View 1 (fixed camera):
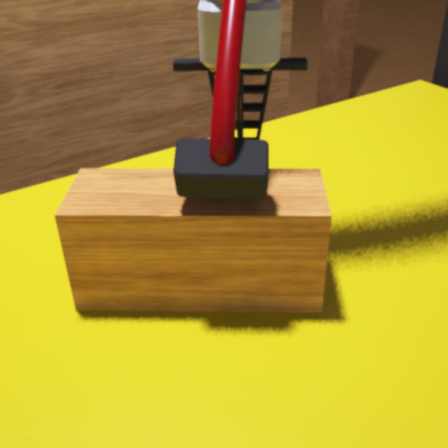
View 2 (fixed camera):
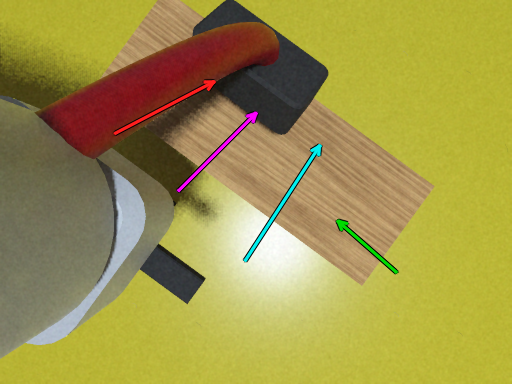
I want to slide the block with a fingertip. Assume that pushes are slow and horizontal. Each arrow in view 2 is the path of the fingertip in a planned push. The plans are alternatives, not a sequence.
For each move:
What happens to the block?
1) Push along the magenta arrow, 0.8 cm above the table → It slides, and turns clockwise by about 25° (seen from above).
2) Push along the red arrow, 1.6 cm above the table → It slides, and turns clockwise by about 30° (seen from above).
